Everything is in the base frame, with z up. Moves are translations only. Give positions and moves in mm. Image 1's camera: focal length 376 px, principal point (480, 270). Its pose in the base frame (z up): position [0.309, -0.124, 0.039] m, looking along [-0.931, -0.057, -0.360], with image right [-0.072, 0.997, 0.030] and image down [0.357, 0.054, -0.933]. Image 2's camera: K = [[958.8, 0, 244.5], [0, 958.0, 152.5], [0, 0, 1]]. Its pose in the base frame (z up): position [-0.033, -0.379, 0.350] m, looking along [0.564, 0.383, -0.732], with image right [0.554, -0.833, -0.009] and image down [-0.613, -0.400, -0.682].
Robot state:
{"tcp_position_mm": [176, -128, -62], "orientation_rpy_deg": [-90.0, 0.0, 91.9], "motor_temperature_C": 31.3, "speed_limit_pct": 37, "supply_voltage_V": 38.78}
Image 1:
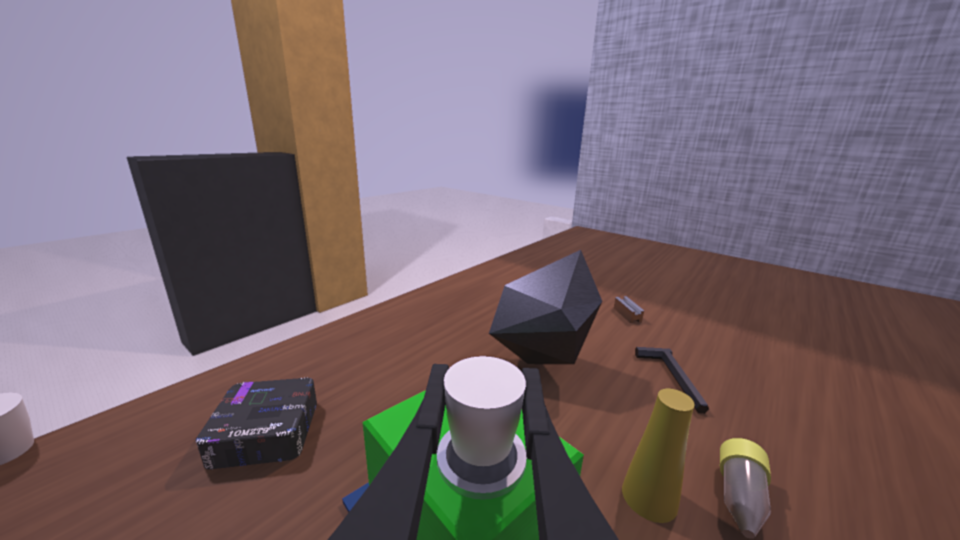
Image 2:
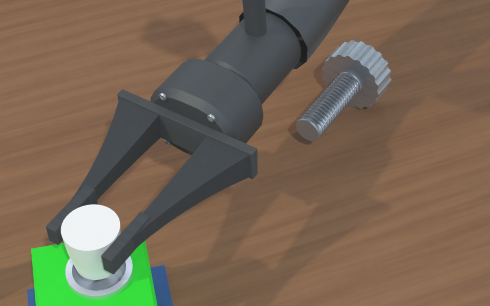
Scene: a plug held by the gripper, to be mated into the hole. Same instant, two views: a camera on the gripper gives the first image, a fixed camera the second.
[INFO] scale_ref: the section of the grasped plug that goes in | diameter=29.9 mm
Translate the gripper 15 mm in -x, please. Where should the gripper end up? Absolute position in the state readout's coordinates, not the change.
[161, -128, -62]

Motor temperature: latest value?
31.3 C

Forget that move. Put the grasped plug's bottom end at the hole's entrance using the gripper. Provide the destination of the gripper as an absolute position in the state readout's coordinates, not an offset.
[176, -128, -68]
